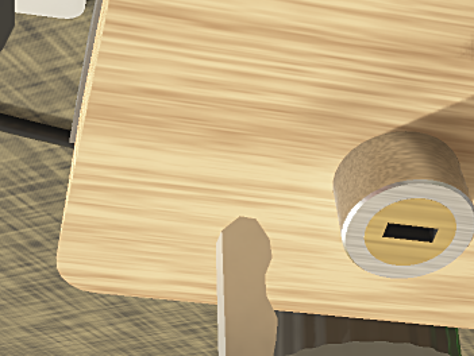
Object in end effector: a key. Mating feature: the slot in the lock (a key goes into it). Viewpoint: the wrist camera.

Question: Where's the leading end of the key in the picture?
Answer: (245, 224)

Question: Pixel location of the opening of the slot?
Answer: (410, 232)

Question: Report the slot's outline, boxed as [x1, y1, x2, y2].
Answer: [382, 222, 438, 242]

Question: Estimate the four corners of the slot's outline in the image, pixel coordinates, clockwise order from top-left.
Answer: (387, 222), (438, 228), (432, 242), (382, 236)

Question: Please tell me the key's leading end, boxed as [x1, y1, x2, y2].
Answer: [234, 215, 256, 232]

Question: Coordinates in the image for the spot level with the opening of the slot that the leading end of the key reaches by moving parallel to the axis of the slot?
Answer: (243, 202)

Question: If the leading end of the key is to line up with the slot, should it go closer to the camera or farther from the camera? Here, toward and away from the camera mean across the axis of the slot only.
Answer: farther

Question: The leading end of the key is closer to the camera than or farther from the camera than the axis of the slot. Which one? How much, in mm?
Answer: closer, 11.5 mm

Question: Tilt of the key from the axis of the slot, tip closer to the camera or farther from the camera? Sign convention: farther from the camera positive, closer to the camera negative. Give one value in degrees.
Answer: 0

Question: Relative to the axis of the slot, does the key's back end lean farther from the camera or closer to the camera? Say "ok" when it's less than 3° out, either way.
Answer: ok

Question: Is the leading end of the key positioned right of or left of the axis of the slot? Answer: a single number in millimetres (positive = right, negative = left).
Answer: -22.6

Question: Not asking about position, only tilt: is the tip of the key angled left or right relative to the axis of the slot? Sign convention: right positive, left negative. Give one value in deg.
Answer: 0

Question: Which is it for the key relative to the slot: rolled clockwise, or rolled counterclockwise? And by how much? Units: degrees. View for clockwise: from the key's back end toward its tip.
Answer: clockwise, 5°

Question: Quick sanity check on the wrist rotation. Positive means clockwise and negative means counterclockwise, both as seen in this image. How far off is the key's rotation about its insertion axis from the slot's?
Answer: 5°
